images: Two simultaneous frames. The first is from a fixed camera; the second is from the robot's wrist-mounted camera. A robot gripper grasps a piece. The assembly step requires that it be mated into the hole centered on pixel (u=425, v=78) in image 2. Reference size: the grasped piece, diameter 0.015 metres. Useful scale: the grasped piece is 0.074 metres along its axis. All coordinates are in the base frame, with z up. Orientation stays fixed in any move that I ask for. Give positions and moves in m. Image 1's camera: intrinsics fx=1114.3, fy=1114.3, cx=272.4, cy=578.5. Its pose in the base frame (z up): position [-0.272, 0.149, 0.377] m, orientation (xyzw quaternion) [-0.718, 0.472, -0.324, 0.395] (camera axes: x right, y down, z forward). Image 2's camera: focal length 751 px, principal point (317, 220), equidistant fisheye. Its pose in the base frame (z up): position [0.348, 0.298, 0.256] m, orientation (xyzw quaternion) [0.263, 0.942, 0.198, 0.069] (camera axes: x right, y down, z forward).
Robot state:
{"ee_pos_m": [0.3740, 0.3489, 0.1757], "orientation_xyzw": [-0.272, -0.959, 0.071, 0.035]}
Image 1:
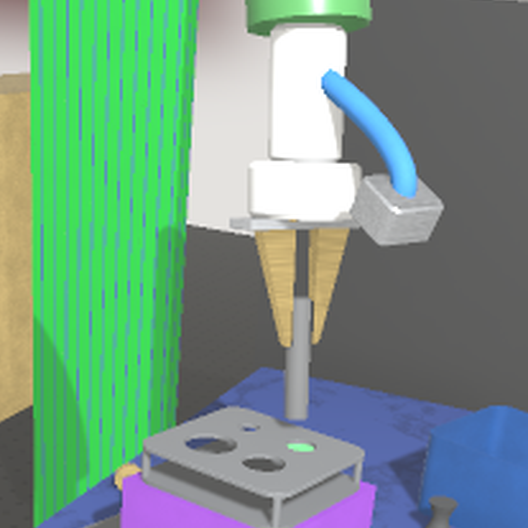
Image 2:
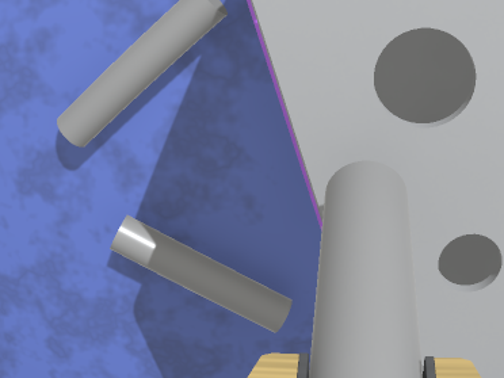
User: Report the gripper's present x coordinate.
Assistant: 0.3740
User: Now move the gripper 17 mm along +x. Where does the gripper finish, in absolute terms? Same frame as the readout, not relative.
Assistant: [0.3910, 0.3489, 0.1757]
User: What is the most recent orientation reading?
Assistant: [-0.272, -0.959, 0.071, 0.035]
